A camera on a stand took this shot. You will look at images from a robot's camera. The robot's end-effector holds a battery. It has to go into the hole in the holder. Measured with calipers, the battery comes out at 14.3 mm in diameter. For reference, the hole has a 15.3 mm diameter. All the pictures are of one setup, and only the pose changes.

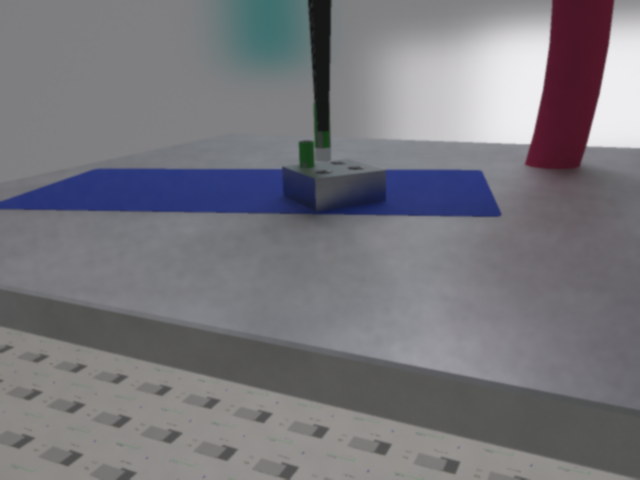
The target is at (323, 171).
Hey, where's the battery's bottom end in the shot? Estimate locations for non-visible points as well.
(323, 160)
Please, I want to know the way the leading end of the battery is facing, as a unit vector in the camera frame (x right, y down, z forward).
[0.03, 0.96, 0.29]

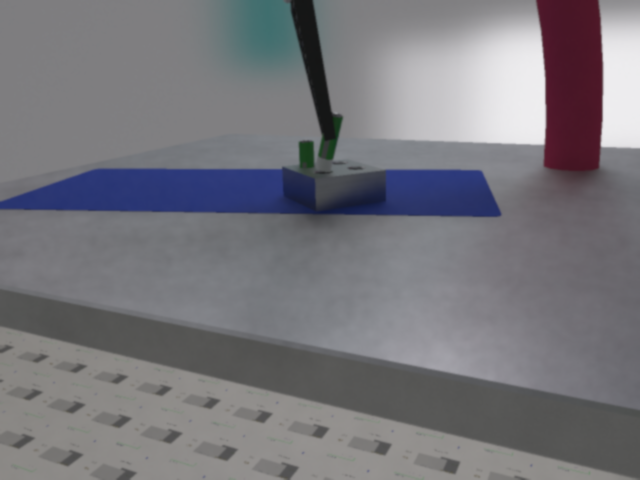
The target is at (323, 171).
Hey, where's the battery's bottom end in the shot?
(322, 168)
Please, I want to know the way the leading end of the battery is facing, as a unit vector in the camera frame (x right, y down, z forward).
[-0.21, 0.87, 0.45]

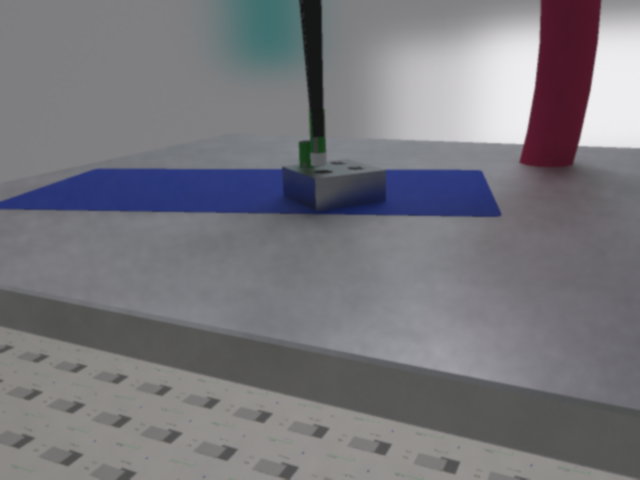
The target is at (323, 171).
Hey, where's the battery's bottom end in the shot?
(318, 165)
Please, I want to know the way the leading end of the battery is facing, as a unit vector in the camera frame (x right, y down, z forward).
[0.03, 0.96, 0.29]

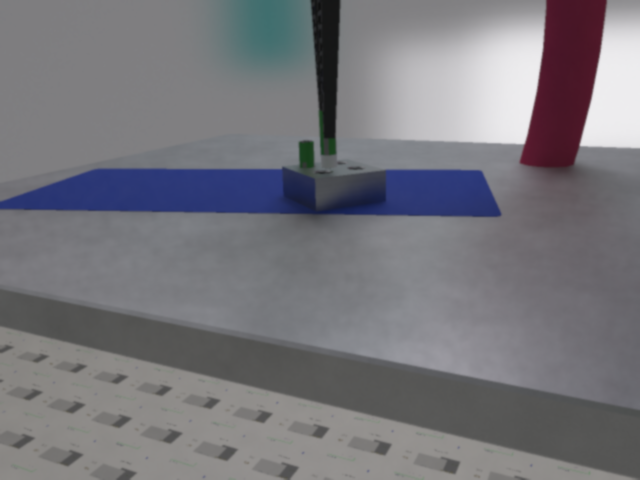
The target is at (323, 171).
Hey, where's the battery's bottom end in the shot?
(329, 166)
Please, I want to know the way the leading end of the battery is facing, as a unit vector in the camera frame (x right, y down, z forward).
[0.05, 0.94, 0.34]

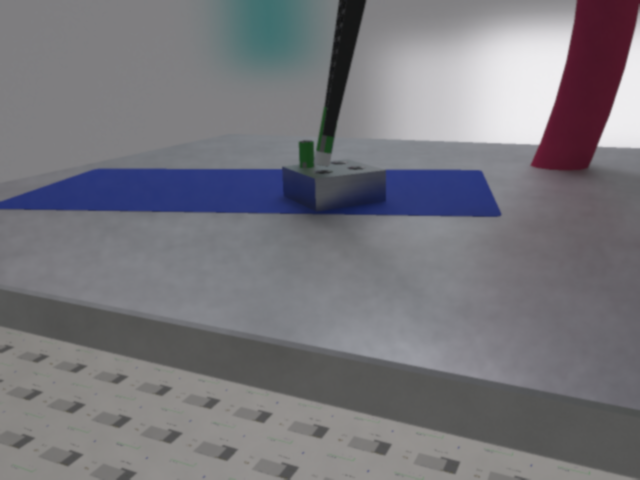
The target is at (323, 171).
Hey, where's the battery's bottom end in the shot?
(321, 164)
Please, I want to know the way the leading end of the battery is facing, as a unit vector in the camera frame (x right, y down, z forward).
[-0.18, 0.95, 0.27]
